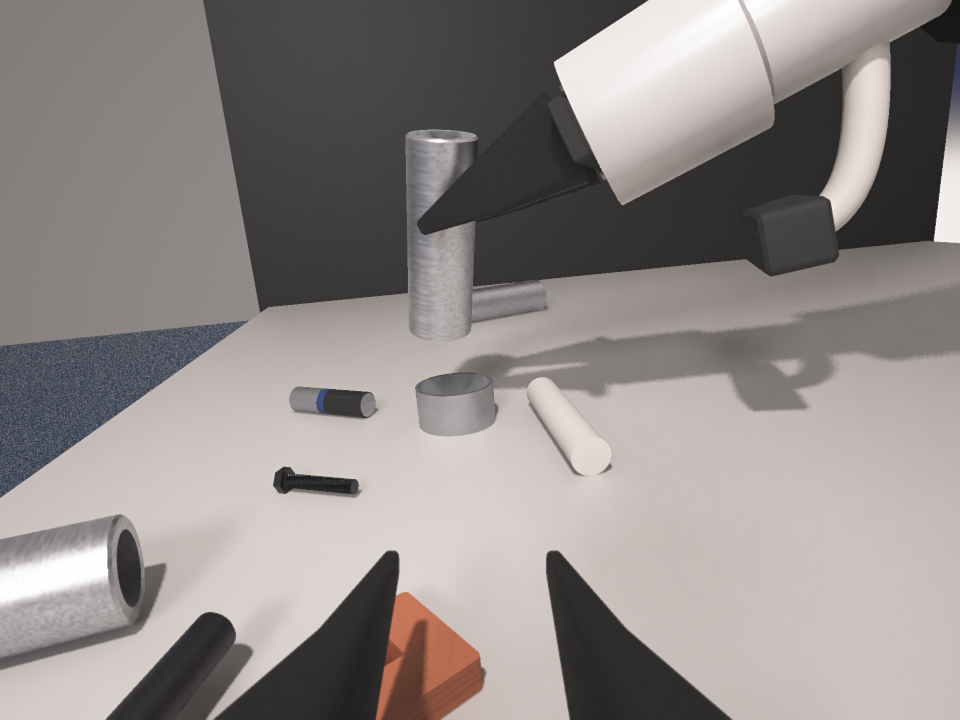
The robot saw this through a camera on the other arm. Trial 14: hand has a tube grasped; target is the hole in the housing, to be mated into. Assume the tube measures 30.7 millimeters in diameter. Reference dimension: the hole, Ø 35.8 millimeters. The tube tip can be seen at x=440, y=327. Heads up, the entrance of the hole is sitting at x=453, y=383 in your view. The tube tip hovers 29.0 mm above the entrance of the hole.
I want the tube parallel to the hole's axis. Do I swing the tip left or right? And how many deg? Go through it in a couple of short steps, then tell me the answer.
Tip at x=440, y=327
50 mm back along its center line: x=441, y=227
If it were straight, that would be at x=429, y=223
The difference has a component of 11.1 px right
At about 2.17 px/mm, that's 11.1 / 2.17 = 5.1 mm
Its top leans asin(5.1 / 50) = 6° that way, so its tip points left
Final answer: right, 6°

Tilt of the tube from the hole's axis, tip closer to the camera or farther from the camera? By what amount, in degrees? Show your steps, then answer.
If it were straight, the tube would be seen about 79° from end-on
It's seen about 64° from end-on
Its top leans 79 - 64 = 15° closer to the camera, so its tip points farther from the camera
Final answer: farther, 15°

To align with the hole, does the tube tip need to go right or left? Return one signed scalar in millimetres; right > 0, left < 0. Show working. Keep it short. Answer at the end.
Tip at x=440, y=327, hole at x=453, y=383
Gap along the axis ≈ 29.0 mm
Pushed straight in, it lands at x=445, y=383
Its miss has a component of 8.2 px left
Scale that way ≈ 1.98 px/mm
Offset = 8.2 / 1.98 = 4.1 mm
Final answer: 4.1

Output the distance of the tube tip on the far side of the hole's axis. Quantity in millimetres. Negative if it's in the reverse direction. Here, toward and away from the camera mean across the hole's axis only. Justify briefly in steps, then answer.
Tip at x=440, y=327, hole at x=453, y=383
Gap along the axis ≈ 29.0 mm
Pushed straight in, it lands at x=445, y=383
Its miss has a component of 0.9 px farther from the camera
Scale that way ≈ 0.57 px/mm
Offset = 0.9 / 0.57 = 1.6 mm
Final answer: 1.6

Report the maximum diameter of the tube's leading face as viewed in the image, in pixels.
62 px

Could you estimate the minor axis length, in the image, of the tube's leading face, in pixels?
27 px

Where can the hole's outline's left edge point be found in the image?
x=418, y=387

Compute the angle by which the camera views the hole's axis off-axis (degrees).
73°

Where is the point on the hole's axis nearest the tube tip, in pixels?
x=448, y=327

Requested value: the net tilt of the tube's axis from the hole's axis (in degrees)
16°
